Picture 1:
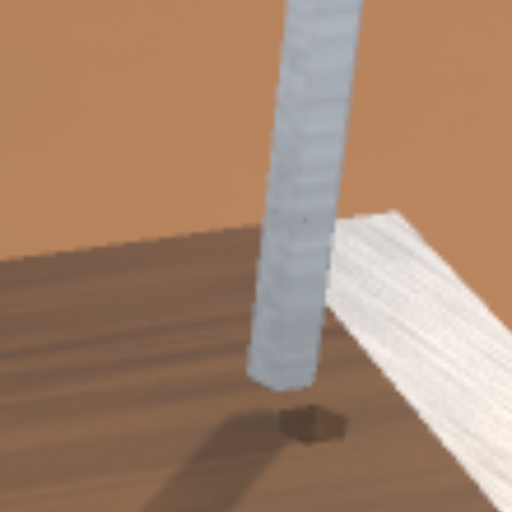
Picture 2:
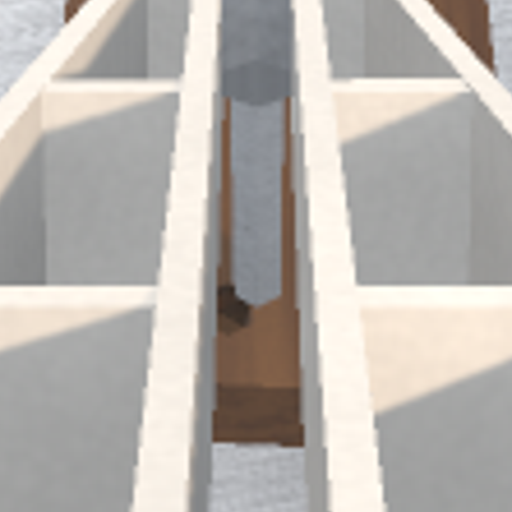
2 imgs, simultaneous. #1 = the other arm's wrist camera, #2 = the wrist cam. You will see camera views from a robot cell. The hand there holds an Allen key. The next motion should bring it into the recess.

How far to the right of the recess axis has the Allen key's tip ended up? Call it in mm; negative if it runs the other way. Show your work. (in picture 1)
Tip at (281, 373), recess at (311, 424)
Gap along the axis ≈ 3.1 mm
Pushed straight in, it lands at (279, 408)
Its miss has a component of 32.3 px left
Scale that way ≈ 13.48 px/mm
Offset = 32.3 / 13.48 = 2.4 mm
Answer: -2.4
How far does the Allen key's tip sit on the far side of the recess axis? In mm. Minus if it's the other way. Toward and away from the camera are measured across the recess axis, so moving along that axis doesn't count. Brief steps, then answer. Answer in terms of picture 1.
Picture 1: tip at (281, 373), recess at (311, 424)
Picture 2: tip at (257, 284), recess at (227, 309)
Let g be the gap along the axis, d the offset away from picture 1's camera, and s the offset to the right in picture 1
s ≈ -2.4 mm
In picture 1 it looks 3.7 mm out along the axis: 0.86 g + 0.51 d = 3.7
In picture 2 it looks 2.5 mm across the axis (right is positive): 0.98 d - 0.22 s = 2.5
Solving: g = 3.1 mm, d = 2.0 mm
Answer: 2.0
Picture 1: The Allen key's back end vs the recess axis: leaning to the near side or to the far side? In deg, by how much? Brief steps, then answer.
If it were straight, the Allen key would be seen about 60° from end-on
It's seen about 54° from end-on
Its back end leans 60 - 54 = 6° to the near side, so its tip points to the far side
Answer: 6 deg to the near side
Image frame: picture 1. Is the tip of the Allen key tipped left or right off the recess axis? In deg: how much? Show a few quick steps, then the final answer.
Tip at (281, 373)
20 mm back along its center line: (308, 143)
If it were straight, that would be at (296, 128)
The difference has a component of 13.4 px right
At about 14.25 px/mm, that's 13.4 / 14.25 = 0.9 mm
Its back end leans asin(0.9 / 20) = 3° that way, so its tip points left
Answer: 3 deg left
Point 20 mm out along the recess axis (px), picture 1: (327, 181)
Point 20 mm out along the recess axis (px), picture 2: (249, 210)
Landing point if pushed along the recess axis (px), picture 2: (254, 298)
